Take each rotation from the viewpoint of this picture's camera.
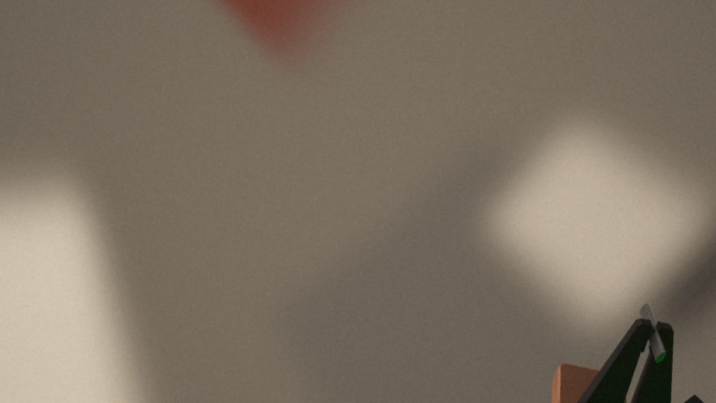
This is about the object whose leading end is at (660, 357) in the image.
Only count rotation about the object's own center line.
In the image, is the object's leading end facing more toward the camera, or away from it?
toward
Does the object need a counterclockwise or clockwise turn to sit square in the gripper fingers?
counterclockwise
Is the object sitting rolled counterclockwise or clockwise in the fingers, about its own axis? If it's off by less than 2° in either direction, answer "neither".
clockwise
